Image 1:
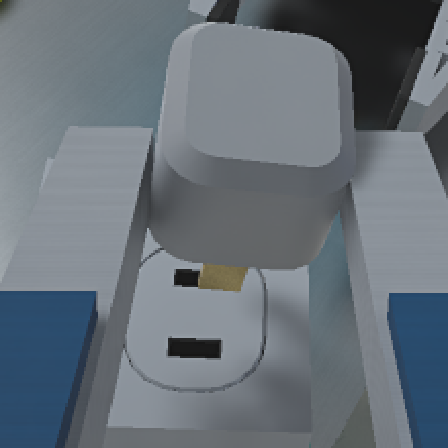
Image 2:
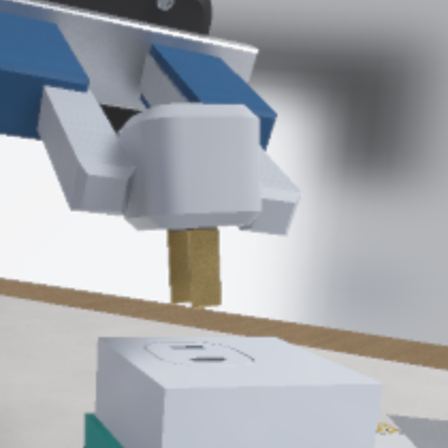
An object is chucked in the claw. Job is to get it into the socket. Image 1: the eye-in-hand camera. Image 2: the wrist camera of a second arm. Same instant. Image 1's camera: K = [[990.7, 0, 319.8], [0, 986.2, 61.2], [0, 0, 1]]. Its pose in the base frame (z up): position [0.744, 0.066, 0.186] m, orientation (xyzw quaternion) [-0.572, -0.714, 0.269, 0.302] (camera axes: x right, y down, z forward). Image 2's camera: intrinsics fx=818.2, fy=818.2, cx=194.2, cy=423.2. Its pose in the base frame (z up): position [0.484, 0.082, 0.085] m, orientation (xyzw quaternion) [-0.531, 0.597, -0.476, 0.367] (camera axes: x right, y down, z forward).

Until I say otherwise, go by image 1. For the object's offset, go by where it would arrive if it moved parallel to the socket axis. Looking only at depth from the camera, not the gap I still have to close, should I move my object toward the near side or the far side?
Toward the near side.
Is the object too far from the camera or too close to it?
Too far from the camera, by 4.1 mm.
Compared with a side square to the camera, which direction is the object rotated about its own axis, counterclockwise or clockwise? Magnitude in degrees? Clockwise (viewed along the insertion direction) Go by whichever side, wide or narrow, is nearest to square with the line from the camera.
Counterclockwise, 11 degrees
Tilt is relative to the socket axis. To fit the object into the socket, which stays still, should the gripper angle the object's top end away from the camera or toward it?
Angle the top end 5 degrees away from the camera.
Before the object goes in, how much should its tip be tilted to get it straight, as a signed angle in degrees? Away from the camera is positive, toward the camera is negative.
-5°
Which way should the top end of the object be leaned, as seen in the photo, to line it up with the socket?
Left
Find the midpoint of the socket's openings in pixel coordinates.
(197, 312)
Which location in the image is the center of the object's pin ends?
(221, 249)
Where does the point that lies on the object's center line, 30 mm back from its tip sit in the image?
(253, 131)
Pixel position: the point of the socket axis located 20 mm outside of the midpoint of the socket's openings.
(202, 234)
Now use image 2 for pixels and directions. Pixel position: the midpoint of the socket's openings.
(197, 353)
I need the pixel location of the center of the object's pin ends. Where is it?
(195, 305)
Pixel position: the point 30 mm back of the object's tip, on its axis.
(188, 156)
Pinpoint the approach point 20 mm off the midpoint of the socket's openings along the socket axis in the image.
(204, 261)
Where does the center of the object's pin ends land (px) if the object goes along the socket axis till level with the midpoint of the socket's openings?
(191, 357)
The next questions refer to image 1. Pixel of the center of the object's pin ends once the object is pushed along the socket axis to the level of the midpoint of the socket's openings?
(217, 291)
